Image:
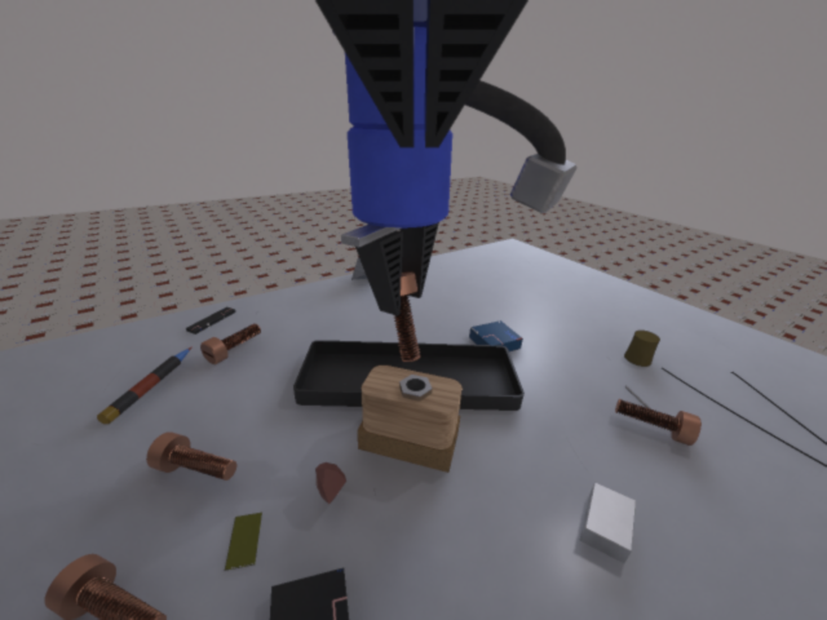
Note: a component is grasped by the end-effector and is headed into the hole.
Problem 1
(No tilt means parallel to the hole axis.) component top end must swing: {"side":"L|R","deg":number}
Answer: {"side":"R","deg":13}
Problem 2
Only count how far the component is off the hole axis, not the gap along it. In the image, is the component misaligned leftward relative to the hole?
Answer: Yes
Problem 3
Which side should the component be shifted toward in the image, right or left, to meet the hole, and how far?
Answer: Right, 4.9 mm
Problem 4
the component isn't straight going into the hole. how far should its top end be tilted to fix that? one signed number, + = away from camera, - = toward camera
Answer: -19°
